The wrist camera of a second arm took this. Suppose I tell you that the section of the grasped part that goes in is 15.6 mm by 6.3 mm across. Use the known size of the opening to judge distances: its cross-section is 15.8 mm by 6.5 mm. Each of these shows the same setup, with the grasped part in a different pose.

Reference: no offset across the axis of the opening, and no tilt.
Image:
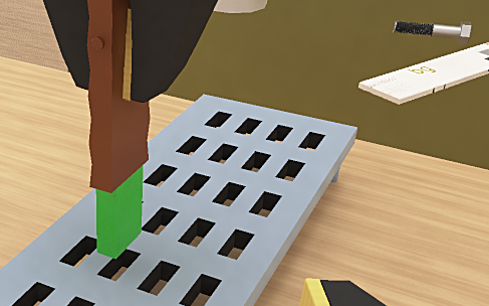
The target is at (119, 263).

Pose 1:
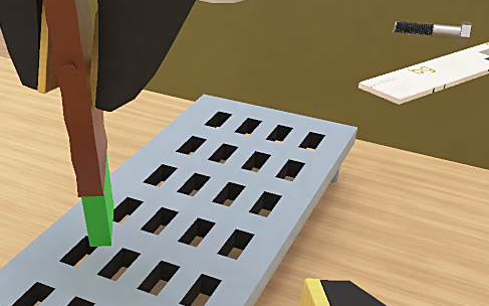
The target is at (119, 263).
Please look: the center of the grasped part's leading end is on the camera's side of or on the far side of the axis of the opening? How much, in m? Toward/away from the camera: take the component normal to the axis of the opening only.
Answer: Far side, 0.0027 m

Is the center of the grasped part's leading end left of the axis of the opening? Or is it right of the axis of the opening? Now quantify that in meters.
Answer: Left, 0.0050 m

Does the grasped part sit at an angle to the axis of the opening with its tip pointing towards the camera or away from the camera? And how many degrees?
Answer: Away, 14°

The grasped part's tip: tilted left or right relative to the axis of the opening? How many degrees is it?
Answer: Right, 5°

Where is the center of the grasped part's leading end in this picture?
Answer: (102, 227)

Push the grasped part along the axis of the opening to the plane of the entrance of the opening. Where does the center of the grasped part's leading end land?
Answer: (102, 258)

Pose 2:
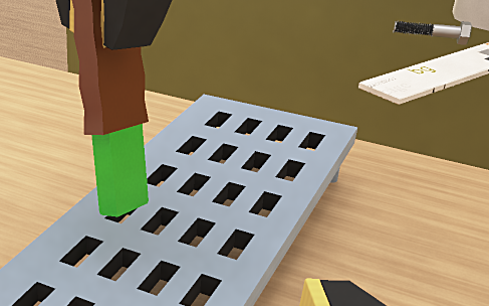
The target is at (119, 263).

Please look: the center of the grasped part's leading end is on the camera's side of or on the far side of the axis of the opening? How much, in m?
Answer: Far side, 0.0023 m

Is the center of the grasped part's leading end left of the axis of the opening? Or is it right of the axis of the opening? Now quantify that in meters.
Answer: Right, 0.0014 m

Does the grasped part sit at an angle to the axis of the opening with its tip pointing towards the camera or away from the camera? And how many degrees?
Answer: Towards, 17°

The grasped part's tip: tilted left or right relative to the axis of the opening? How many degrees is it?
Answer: Right, 6°

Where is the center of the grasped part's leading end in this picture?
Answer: (124, 209)

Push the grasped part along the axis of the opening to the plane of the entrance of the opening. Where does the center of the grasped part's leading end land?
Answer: (124, 259)

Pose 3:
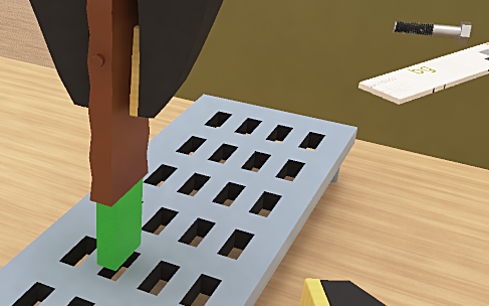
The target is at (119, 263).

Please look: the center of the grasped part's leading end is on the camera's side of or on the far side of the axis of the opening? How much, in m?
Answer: 0.0000 m

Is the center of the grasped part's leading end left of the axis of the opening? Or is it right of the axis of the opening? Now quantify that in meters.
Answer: 0.0000 m

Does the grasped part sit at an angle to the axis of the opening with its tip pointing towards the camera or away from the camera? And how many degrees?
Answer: 0°

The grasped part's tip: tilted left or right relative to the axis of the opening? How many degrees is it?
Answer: 0°

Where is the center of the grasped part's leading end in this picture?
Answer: (119, 254)

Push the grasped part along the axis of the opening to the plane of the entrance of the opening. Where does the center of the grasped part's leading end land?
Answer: (119, 263)

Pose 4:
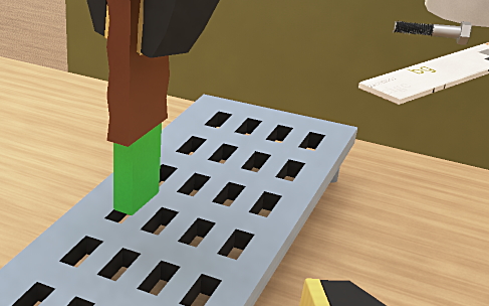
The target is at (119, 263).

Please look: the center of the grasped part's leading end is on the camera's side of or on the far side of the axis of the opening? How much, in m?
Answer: Far side, 0.0077 m

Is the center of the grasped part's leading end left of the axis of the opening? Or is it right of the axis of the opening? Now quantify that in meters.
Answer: Right, 0.0048 m

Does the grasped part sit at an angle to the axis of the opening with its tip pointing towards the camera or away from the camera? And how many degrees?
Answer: 0°

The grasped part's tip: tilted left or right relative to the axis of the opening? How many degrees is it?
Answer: 0°

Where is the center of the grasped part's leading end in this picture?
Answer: (136, 201)

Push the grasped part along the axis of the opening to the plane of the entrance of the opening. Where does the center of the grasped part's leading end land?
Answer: (135, 249)
